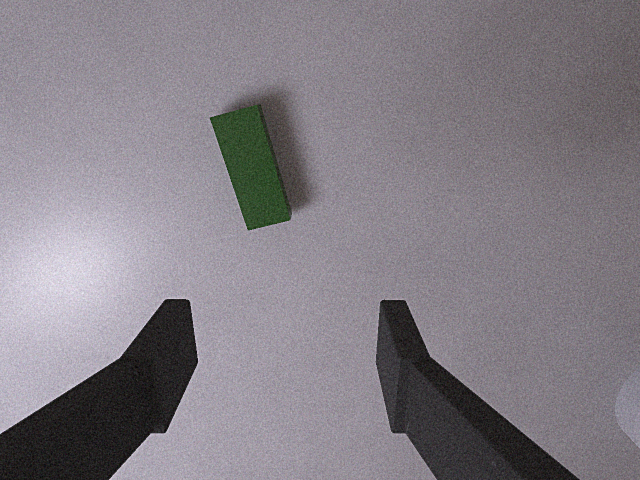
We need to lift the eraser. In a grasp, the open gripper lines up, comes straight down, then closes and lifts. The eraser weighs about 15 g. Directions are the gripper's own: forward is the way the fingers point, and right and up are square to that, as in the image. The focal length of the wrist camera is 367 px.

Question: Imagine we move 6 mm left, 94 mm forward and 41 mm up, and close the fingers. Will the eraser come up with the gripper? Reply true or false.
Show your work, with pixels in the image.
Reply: Open fingertips: (229, 161) and (343, 162)
Their height above the table: 6 mm
Way in: a finger hits the eraser at (222, 139).
Answer: false

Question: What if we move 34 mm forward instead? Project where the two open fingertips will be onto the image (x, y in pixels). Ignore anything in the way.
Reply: (220, 283) and (364, 284)

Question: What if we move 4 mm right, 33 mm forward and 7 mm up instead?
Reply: (228, 269) and (376, 269)
